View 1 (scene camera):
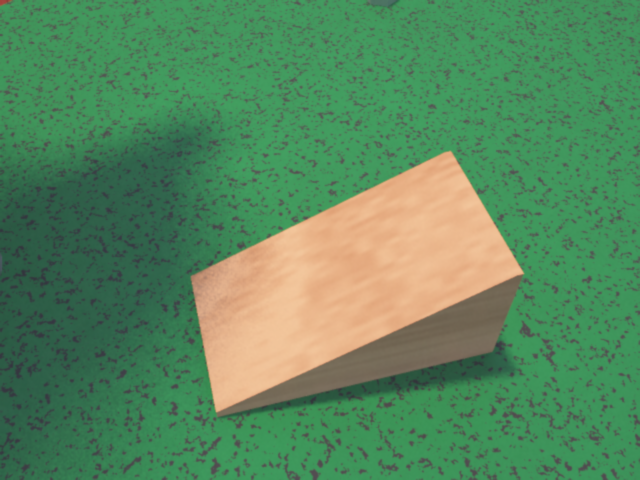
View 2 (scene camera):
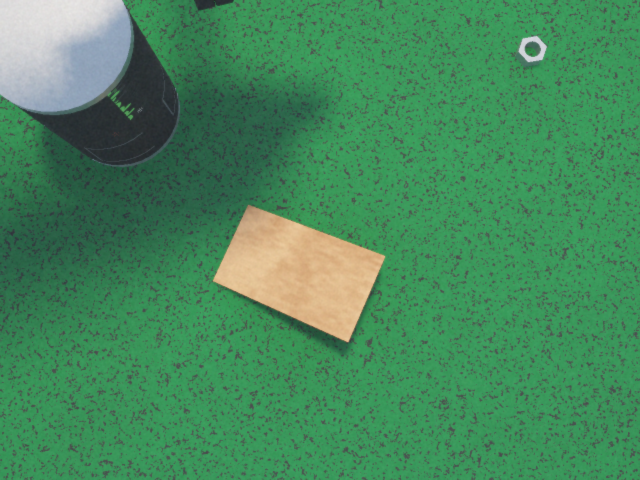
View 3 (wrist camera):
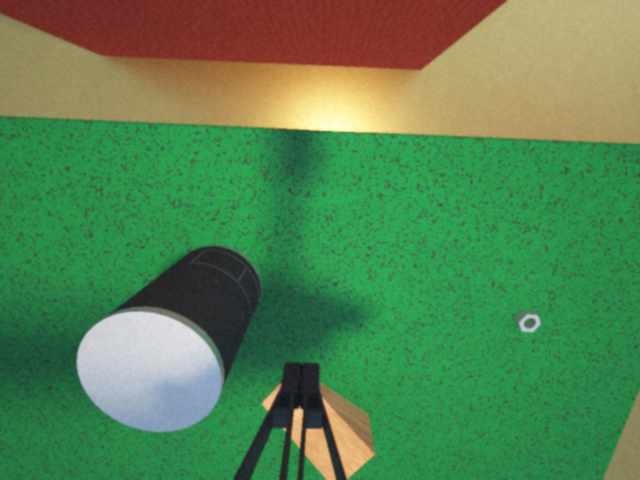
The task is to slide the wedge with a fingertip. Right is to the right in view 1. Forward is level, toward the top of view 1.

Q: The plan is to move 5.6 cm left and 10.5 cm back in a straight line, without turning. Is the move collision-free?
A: No.
